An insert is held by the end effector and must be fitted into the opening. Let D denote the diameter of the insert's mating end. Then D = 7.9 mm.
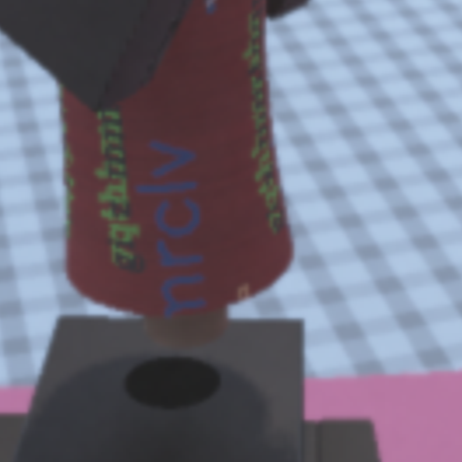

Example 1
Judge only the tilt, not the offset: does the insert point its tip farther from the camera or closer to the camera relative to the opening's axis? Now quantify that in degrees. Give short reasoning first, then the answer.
Tip at [186, 326]
20 mm back along its center line: [166, 125]
If it were straight, that would be at [177, 124]
The difference has a component of 1.2 px closer to the camera
At about 4.55 px/mm, that's 1.2 / 4.55 = 0.3 mm
Its tail end leans asin(0.3 / 20) = 1° that way, so its tip points farther from the camera
Final answer: Farther, 1°

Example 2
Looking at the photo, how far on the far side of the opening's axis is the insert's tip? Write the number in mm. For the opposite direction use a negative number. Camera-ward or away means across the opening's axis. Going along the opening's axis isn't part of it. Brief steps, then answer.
Tip at [186, 326], opening at [172, 381]
Gap along the axis ≈ 5.6 mm
Pushed straight in, it lands at [189, 377]
Its miss has a component of 3.5 px farther from the camera
Scale that way ≈ 5.84 px/mm
Offset = 3.5 / 5.84 = 0.6 mm
Final answer: 0.6

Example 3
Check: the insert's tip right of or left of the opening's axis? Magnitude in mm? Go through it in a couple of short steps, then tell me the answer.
Tip at [186, 326], opening at [172, 381]
Gap along the axis ≈ 5.6 mm
Pushed straight in, it lands at [189, 377]
Its miss has a component of 16.8 px right
Scale that way ≈ 10.8 px/mm
Offset = 16.8 / 10.8 = 1.6 mm
Final answer: Right, 1.6 mm

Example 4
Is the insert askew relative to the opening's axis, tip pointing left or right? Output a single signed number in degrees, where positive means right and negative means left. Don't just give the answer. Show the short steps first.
Tip at [186, 326]
20 mm back along its center line: [166, 125]
If it were straight, that would be at [177, 124]
The difference has a component of 11.0 px left
At about 11.75 px/mm, that's 11.0 / 11.75 = 0.9 mm
Its tail end leans asin(0.9 / 20) = 3° that way, so its tip points right
Final answer: 3

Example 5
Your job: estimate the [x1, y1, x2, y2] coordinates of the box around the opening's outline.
[124, 356, 220, 408]

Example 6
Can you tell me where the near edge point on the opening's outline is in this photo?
[173, 408]

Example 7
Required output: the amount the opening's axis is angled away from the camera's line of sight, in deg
57°

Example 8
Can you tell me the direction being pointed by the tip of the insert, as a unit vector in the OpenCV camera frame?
[0.05, 0.94, 0.33]

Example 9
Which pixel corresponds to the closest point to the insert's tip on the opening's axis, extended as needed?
[169, 330]
